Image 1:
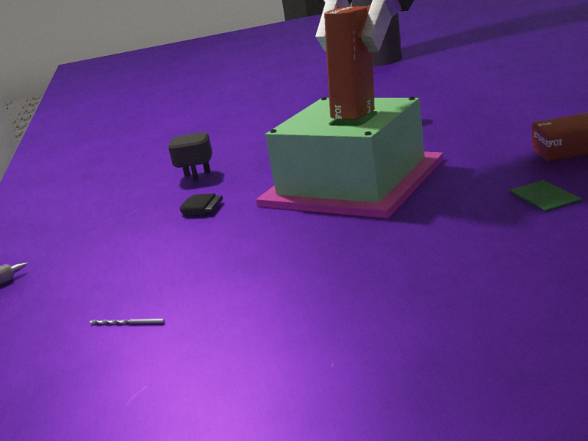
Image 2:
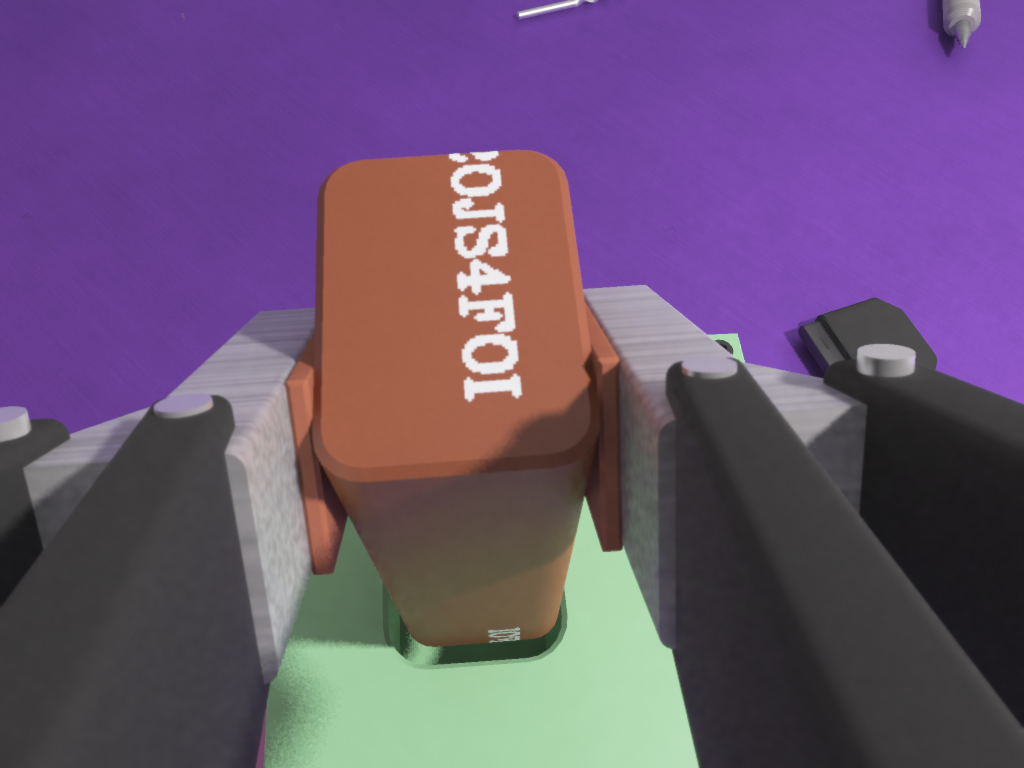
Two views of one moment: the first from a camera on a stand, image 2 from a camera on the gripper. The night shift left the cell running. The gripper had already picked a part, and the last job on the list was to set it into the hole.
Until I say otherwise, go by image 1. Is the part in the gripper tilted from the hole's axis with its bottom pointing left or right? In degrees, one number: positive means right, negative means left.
-4.4

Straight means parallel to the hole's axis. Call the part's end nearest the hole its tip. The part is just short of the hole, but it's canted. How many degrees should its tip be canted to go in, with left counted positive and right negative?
-4.4°

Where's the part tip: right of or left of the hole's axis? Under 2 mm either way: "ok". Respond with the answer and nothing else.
ok

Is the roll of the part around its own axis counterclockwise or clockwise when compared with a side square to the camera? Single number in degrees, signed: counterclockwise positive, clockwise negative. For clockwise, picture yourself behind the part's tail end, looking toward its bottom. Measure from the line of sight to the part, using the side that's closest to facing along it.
-26.7

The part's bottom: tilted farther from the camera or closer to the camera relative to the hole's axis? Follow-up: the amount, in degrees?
2.5 deg closer

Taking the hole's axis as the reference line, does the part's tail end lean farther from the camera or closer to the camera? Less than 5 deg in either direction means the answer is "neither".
neither
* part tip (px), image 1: [352, 113]
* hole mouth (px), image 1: [354, 117]
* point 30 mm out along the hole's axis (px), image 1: [350, 84]
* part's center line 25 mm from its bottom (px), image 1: [351, 86]
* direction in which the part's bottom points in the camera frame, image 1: [0.08, 0.93, 0.37]
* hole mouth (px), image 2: [471, 547]
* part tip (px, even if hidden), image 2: [477, 540]
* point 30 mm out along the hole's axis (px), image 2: [471, 484]
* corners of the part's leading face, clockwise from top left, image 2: [406, 455], [535, 446], [554, 632], [412, 643]
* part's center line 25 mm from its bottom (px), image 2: [472, 498]
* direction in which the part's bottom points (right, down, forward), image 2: [0.00, 0.45, 0.89]
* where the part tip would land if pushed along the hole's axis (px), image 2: [477, 545]
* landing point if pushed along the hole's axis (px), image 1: [353, 117]

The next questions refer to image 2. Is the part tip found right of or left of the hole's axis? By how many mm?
1.2 mm right

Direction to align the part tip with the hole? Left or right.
left
